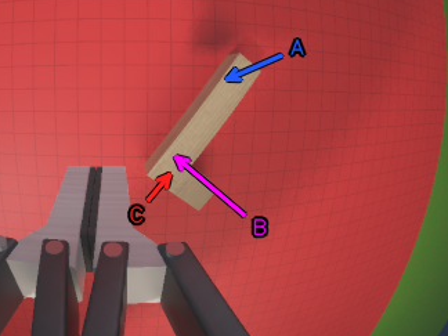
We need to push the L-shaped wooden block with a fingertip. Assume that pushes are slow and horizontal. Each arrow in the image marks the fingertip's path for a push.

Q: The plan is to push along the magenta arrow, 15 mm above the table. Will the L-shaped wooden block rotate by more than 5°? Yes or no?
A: Yes
